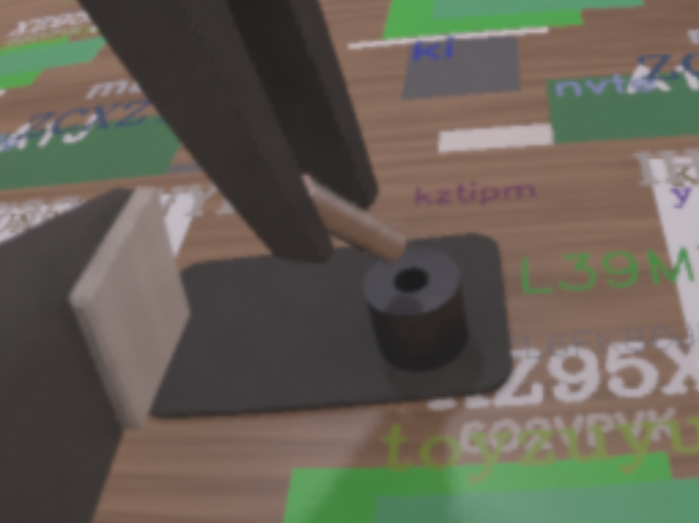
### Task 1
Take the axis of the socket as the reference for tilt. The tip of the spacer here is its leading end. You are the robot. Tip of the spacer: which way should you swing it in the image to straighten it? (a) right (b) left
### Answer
b

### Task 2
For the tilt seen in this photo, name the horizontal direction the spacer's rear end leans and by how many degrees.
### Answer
Left, 33°

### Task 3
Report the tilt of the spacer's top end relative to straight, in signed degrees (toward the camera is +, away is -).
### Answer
+15°

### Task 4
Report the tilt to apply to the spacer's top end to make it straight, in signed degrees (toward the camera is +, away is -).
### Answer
-15°

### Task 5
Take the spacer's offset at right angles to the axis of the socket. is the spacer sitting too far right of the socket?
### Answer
no

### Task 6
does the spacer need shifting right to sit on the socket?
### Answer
yes

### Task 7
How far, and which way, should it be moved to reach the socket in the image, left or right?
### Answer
2.2 mm right
